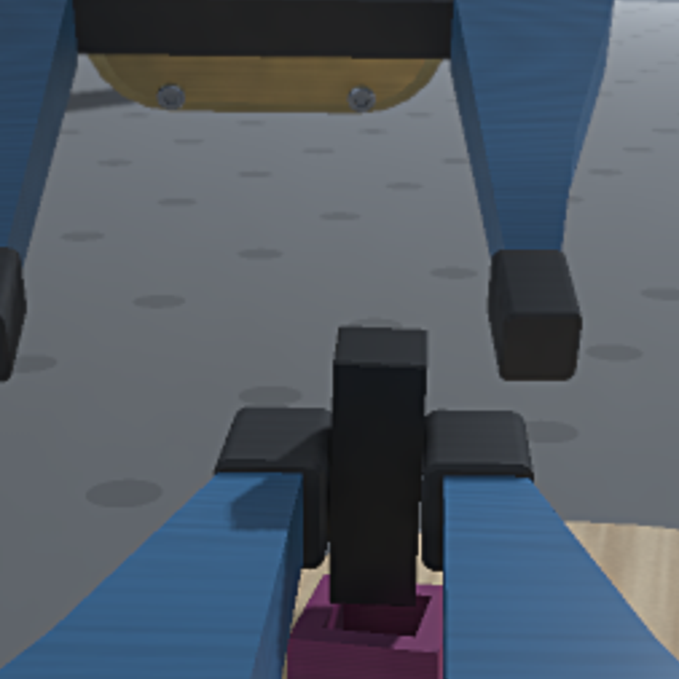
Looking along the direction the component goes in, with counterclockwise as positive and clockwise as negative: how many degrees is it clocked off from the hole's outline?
10°
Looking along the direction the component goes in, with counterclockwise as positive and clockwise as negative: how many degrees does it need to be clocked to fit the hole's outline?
-10°
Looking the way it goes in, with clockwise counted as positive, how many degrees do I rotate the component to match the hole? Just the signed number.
+10
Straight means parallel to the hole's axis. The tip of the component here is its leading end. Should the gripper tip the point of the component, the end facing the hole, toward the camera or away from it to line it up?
Toward the camera
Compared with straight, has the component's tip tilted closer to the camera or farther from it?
Farther from the camera.
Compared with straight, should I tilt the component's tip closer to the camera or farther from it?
Closer to the camera.
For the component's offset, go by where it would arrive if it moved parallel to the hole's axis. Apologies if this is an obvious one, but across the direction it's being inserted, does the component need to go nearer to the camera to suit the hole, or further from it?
nearer
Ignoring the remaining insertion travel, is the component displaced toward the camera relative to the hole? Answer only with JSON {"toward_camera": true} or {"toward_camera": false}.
{"toward_camera": false}
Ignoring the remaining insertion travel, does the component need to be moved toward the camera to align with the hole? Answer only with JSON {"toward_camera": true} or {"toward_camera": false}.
{"toward_camera": true}
